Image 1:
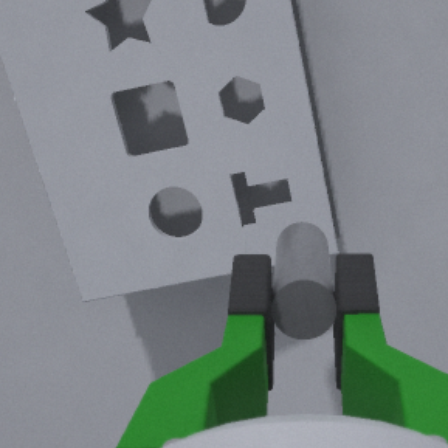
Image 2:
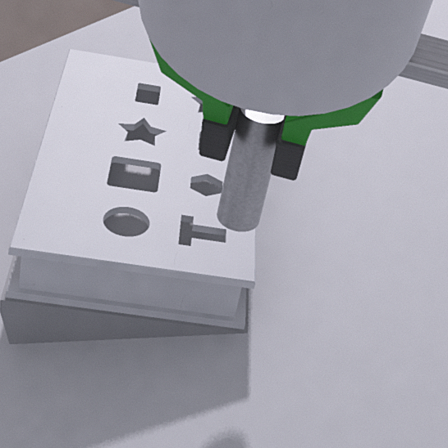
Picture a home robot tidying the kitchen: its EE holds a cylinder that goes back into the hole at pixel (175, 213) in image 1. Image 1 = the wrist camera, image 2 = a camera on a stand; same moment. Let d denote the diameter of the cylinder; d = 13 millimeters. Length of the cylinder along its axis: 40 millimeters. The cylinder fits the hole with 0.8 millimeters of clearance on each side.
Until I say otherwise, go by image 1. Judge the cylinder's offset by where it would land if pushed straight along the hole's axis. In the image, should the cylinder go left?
Yes

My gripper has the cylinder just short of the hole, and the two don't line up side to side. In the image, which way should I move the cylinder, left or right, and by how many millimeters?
Left, 33.7 mm

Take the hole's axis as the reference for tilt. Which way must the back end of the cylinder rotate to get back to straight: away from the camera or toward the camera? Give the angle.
Toward the camera, 2°
